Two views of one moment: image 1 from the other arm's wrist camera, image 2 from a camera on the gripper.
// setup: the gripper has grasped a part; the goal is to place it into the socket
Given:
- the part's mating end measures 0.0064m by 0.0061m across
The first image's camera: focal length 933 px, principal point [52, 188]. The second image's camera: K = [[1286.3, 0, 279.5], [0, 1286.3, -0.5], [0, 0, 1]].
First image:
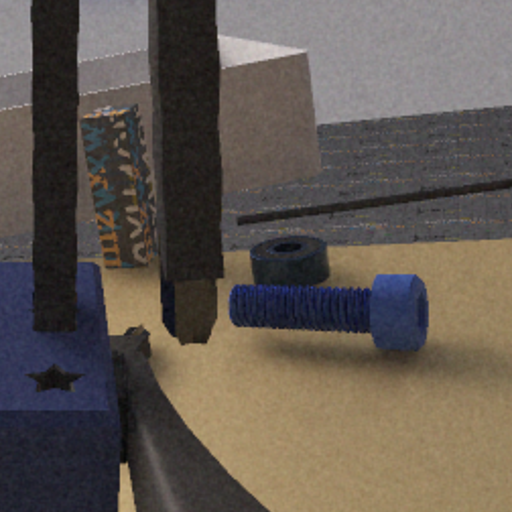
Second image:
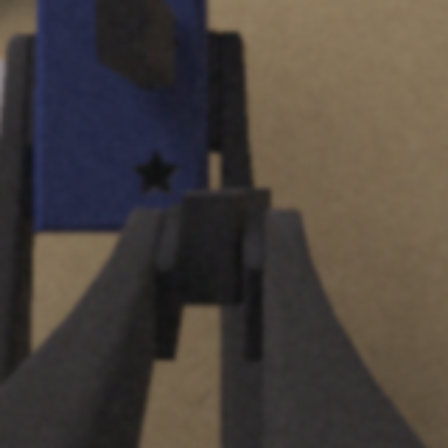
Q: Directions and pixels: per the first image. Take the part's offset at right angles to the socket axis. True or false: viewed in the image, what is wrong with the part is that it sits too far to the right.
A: True
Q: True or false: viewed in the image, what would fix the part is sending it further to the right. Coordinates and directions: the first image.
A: False
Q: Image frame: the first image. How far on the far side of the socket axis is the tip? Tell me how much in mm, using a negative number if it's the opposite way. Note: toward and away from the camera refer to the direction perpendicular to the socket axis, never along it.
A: -6.9
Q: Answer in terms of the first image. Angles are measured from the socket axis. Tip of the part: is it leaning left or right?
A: Right.
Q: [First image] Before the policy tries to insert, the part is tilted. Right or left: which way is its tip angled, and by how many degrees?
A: Right, 4 degrees
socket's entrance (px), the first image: [55, 379]
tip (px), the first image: [191, 337]
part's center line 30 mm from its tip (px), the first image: [182, 79]
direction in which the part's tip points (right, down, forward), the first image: [0.07, 0.95, 0.29]
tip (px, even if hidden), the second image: [255, 228]
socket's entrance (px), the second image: [156, 174]
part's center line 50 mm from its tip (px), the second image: [217, 246]
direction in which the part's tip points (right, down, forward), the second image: [0.07, 0.14, 0.99]
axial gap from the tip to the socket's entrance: 9.8 mm
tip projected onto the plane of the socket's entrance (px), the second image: [256, 226]
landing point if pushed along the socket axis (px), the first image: [187, 413]
